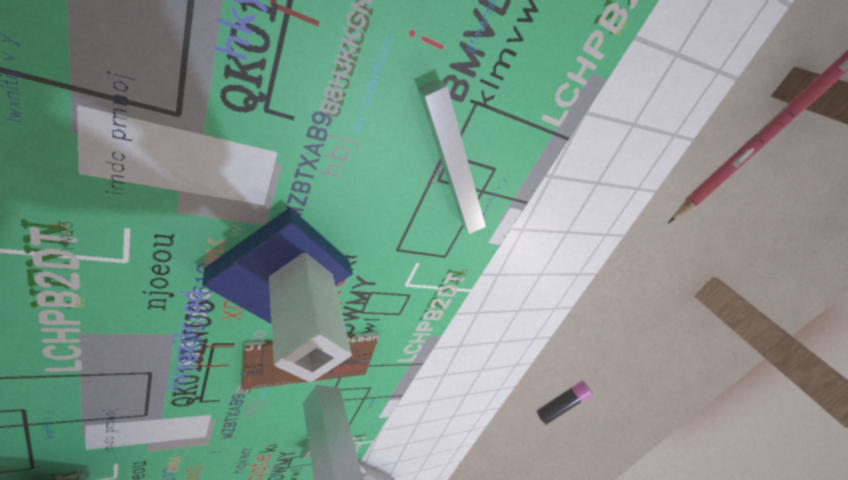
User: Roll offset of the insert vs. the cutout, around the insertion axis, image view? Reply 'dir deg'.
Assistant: ccw 20

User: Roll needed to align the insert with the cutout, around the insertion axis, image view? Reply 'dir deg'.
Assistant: cw 20

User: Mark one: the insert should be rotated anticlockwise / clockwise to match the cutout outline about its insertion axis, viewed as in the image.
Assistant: clockwise

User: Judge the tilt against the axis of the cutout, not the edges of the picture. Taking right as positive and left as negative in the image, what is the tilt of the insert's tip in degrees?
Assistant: -2°

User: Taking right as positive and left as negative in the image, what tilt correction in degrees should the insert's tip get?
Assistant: 2°

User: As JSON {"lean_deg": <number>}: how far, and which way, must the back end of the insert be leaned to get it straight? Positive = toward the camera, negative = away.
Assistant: {"lean_deg": -7}
